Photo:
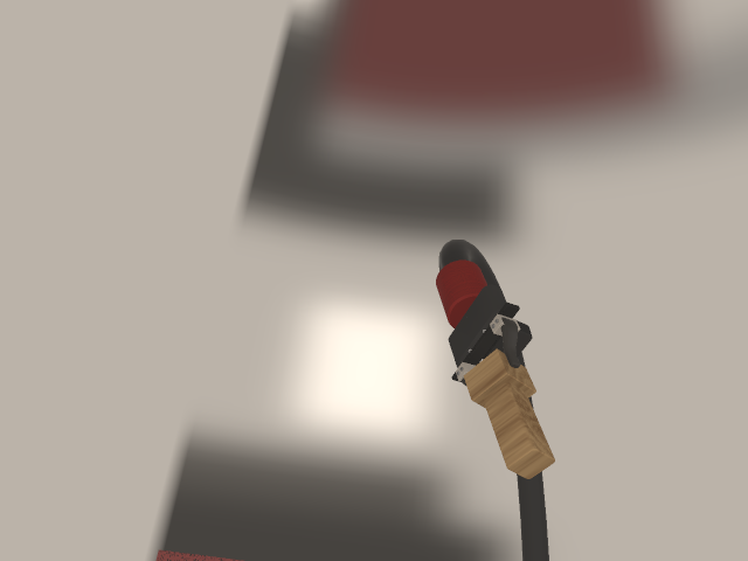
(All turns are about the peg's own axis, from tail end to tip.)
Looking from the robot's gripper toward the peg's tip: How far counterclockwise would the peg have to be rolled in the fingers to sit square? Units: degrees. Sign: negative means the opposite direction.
-16
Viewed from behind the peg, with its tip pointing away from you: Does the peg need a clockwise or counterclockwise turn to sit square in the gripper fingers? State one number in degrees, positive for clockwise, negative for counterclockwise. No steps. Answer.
16
